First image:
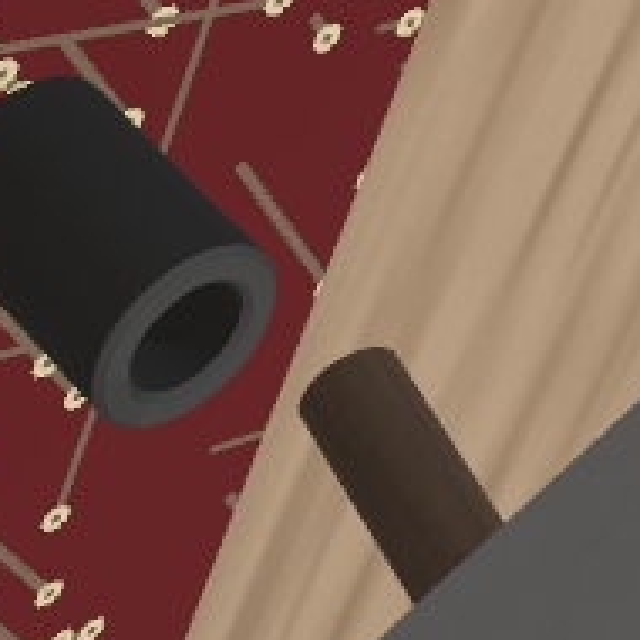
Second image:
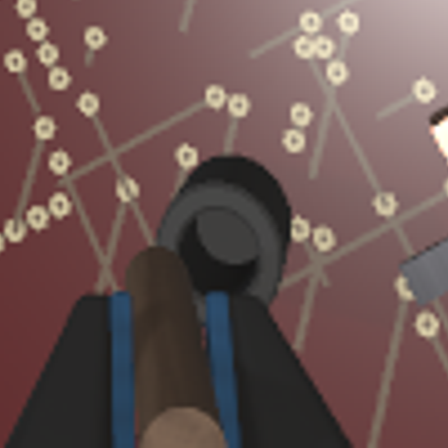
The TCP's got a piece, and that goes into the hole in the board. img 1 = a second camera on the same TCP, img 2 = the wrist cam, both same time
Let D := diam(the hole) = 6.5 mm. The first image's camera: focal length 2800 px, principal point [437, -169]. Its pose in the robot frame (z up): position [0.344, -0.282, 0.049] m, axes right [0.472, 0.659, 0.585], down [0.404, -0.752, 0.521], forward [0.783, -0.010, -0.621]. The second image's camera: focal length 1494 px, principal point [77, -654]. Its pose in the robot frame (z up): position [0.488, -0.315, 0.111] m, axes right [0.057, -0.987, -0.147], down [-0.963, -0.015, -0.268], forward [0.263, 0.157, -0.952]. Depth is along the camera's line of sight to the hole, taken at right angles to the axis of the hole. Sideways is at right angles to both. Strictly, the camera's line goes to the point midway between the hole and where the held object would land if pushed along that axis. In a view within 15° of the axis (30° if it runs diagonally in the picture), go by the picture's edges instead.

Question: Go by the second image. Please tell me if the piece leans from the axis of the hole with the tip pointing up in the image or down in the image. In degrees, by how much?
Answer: Up, 4°

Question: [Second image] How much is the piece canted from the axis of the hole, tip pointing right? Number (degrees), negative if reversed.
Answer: -11

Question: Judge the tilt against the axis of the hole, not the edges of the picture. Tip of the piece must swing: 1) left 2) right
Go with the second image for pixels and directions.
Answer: 2

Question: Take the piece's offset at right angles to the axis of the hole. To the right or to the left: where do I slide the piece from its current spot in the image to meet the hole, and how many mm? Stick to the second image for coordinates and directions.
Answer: To the right, 4 mm

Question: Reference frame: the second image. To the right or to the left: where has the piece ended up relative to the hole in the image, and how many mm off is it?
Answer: To the left, 4 mm

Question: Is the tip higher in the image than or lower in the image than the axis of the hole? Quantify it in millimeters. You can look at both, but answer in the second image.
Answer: 0 mm
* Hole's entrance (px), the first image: [191, 342]
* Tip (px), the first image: [349, 386]
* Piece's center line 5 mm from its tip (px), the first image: [402, 472]
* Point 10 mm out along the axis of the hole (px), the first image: [325, 482]
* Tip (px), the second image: [157, 283]
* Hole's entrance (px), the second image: [218, 255]
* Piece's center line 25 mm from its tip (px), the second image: [178, 422]
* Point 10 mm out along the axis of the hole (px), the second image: [205, 286]
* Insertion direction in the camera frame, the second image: [0.18, 0.33, 0.92]
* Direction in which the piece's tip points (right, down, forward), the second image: [0.00, 0.27, 0.96]
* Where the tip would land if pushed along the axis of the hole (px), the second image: [170, 258]
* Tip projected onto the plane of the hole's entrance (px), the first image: [237, 274]
